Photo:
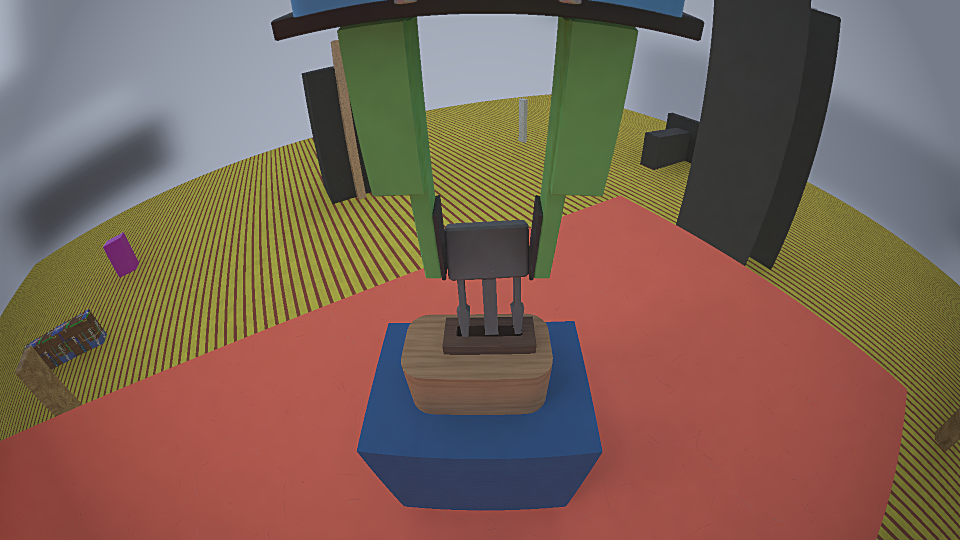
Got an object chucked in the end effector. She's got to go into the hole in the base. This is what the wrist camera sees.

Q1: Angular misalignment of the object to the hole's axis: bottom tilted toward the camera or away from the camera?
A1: toward
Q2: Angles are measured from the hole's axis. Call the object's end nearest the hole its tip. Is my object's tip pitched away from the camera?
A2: No.
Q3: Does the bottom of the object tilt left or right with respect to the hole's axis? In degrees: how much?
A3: right, 1°
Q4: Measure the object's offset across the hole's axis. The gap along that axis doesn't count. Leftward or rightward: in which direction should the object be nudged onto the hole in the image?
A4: Leftward
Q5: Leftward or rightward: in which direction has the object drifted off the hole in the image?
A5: Rightward
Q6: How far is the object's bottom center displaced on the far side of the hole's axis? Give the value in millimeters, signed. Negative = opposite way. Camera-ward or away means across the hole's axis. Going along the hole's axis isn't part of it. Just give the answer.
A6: -1.7
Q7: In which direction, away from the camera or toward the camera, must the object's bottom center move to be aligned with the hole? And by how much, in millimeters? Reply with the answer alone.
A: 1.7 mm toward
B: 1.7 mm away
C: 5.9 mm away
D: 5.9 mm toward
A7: B
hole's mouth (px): [489, 330]
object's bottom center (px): [491, 331]
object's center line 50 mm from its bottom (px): [486, 225]
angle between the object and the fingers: 27°
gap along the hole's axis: 1.2 mm
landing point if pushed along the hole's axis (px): [491, 333]
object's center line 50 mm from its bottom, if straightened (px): [489, 239]
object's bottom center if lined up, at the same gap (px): [489, 329]
